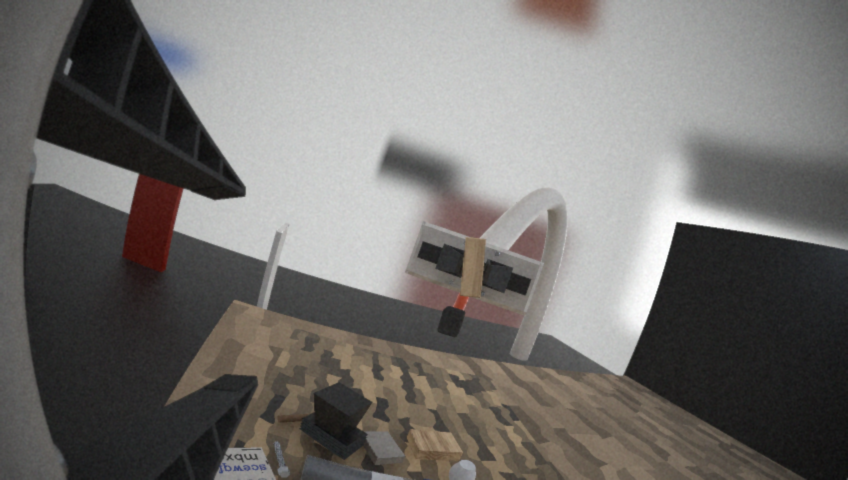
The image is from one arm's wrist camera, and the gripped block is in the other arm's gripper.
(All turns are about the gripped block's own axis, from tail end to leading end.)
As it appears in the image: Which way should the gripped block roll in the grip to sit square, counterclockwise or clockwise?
Clockwise
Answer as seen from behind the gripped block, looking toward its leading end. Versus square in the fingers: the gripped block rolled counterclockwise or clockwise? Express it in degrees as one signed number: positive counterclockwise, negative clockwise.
-14
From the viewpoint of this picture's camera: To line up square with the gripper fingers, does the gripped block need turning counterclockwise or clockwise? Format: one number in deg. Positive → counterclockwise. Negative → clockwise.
-14
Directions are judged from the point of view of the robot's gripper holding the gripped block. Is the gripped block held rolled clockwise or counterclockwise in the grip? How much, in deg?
14° clockwise
